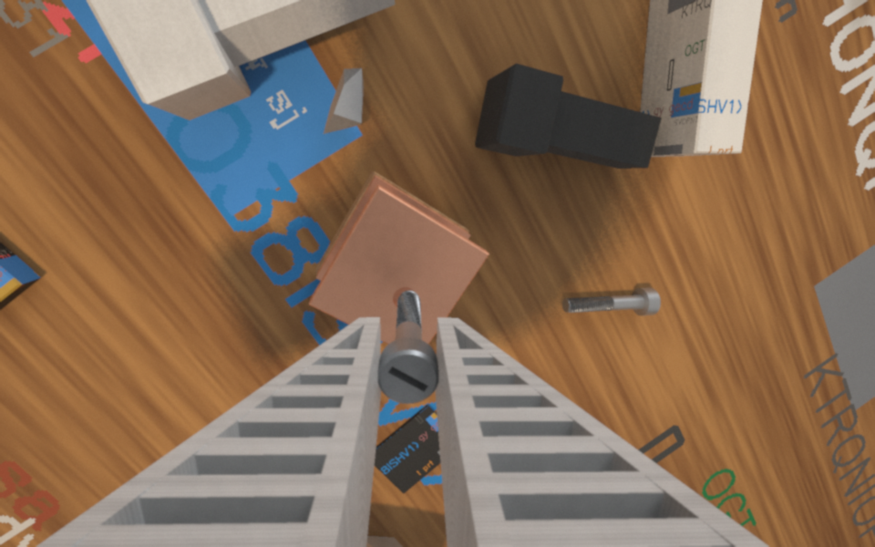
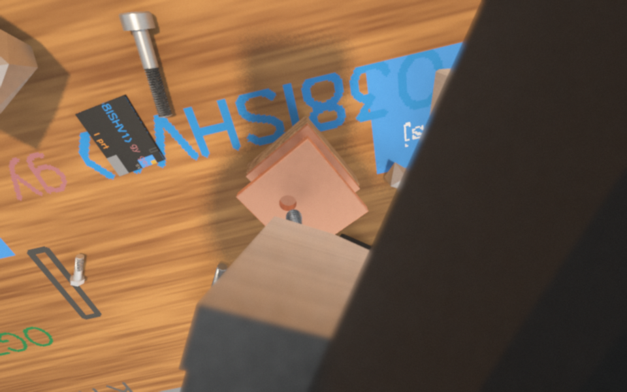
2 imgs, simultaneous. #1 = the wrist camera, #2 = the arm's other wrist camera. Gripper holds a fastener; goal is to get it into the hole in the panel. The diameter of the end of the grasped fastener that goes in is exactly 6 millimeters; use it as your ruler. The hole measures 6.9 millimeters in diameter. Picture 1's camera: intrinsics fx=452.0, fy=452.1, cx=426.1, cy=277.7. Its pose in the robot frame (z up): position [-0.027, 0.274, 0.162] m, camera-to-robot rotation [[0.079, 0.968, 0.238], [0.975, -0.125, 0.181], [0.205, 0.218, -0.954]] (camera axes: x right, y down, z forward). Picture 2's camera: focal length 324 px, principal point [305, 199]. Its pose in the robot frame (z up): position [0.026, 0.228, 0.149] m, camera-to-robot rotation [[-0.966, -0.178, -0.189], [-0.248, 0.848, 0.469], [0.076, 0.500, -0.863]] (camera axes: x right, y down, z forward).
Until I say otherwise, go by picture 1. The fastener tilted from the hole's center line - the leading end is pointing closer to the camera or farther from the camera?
farther
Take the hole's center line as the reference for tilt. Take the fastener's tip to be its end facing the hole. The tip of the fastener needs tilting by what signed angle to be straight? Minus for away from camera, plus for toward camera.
+2°
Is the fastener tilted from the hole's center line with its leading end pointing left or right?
right
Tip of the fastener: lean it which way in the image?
Left
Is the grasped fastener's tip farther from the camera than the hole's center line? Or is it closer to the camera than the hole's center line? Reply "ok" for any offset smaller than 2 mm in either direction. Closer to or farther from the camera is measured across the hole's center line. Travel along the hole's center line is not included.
closer
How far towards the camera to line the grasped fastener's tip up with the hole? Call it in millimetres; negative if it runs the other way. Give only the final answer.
-3
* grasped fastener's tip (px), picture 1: [409, 300]
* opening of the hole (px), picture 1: [404, 298]
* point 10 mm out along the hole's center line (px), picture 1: [408, 312]
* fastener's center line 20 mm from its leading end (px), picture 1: [408, 334]
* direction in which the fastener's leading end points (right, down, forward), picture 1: [-0.03, -0.32, 0.95]
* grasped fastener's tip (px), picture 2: [293, 216]
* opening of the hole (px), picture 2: [287, 203]
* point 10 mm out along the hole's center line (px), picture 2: [286, 215]
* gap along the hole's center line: 9 mm
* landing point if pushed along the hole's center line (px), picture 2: [294, 205]
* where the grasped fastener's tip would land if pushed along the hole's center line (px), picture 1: [405, 288]
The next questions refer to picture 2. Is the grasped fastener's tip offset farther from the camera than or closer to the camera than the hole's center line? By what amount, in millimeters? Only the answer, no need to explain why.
1 mm farther
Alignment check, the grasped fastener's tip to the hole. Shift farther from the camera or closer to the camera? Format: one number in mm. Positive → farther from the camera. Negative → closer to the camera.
-1
